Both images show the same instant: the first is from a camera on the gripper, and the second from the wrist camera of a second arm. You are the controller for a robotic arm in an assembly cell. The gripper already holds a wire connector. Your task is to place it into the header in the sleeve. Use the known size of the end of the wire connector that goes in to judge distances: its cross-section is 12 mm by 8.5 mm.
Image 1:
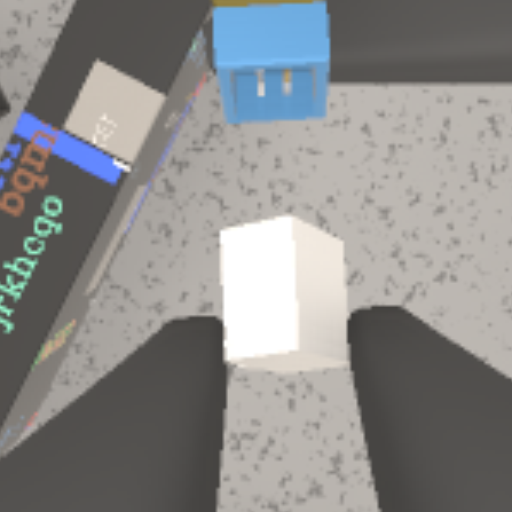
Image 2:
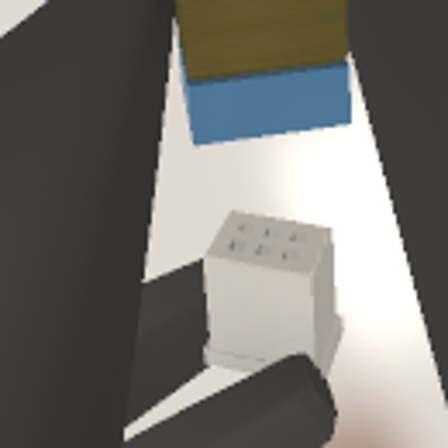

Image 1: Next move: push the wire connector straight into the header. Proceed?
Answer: Not yet. Roll the wire connector 28 degrees clockwise, as seen from its back end. Then slide it straight in.

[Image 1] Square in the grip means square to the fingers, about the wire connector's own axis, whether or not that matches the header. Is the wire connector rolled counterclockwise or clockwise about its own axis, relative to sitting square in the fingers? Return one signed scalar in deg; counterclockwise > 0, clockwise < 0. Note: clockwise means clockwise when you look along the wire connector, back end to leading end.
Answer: 28

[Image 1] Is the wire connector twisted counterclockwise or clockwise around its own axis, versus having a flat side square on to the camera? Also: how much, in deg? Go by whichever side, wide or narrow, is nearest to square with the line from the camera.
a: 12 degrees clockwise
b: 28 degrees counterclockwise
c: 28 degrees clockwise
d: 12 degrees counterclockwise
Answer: b
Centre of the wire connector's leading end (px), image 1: (283, 233)
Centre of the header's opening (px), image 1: (274, 94)
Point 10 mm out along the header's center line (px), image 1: (279, 179)
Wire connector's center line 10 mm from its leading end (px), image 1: (288, 324)
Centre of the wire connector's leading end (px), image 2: (268, 241)
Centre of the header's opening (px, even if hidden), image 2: (262, 106)
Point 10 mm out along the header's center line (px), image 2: (267, 189)
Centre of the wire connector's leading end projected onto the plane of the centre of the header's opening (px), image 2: (260, 107)
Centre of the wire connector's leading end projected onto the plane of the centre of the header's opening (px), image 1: (275, 93)

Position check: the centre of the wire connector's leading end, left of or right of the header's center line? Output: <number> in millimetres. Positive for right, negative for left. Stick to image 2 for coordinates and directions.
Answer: 0
